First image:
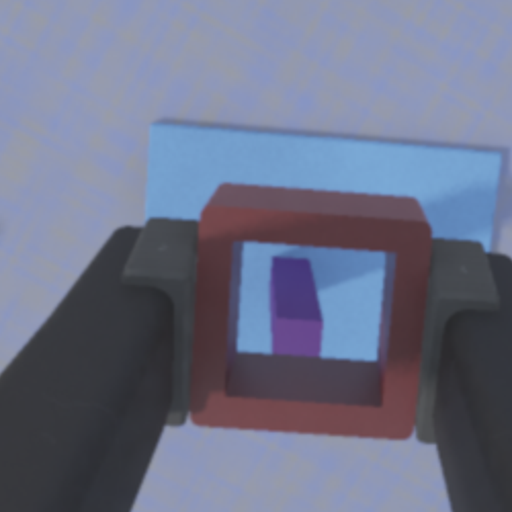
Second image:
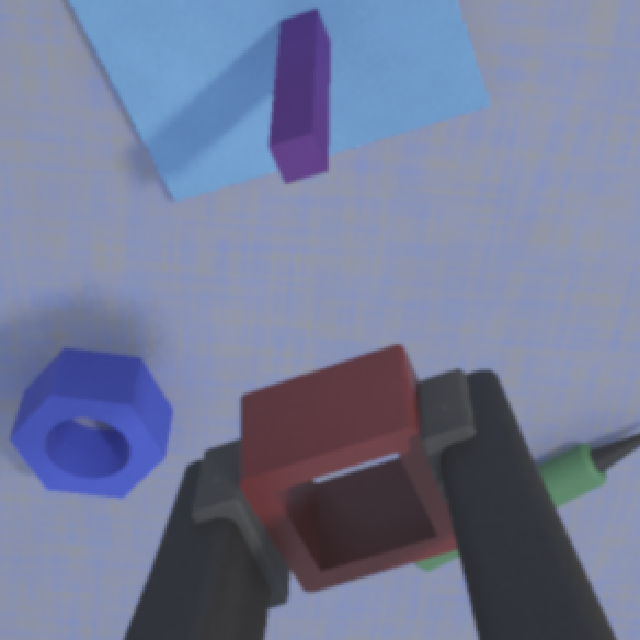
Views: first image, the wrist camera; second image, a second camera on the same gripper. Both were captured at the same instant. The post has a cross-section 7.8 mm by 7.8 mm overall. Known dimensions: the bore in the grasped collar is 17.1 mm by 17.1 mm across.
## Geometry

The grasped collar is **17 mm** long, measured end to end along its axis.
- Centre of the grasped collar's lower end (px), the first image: [311, 288]
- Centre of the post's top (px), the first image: [298, 342]
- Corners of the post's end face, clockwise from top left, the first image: [276, 318], [323, 321], [319, 366], [272, 363]
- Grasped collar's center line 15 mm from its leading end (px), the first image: [309, 321]
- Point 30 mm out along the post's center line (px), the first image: [306, 405]
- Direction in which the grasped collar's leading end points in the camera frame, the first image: [-0.01, -0.22, 0.98]
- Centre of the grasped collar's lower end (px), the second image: [349, 427]
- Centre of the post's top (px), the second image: [298, 159]
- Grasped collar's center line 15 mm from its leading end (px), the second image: [356, 504]
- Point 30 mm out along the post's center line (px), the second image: [292, 268]
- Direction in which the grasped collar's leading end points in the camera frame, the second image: [-0.07, -0.58, 0.81]
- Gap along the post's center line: 43.8 mm
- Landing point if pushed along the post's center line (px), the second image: [348, 248]
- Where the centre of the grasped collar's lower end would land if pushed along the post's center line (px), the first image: [298, 222]

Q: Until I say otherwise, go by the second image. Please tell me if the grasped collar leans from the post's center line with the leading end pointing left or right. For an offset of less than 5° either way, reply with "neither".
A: neither

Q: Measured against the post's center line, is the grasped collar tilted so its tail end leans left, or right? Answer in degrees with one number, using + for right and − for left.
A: 4

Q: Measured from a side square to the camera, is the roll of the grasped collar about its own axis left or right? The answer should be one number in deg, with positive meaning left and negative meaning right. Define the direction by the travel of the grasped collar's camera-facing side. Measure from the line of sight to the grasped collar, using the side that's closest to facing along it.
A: 16

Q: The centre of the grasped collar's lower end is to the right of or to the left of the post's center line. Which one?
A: Right

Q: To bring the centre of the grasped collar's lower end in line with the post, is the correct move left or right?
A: Left

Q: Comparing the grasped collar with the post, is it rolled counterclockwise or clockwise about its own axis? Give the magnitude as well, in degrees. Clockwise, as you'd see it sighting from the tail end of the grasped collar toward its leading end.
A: Counterclockwise, 1°

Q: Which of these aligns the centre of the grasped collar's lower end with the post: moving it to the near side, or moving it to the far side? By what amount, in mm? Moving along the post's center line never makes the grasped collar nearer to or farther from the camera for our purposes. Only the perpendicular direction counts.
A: Near side, 17.9 mm

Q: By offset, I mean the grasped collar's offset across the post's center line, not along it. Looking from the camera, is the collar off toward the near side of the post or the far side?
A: Far side

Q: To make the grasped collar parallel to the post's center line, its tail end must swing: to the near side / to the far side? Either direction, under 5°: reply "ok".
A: ok

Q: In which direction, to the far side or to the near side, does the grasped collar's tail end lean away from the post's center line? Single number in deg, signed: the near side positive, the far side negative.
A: 1

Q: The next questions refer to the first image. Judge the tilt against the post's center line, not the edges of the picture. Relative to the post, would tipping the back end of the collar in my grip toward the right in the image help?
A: Yes
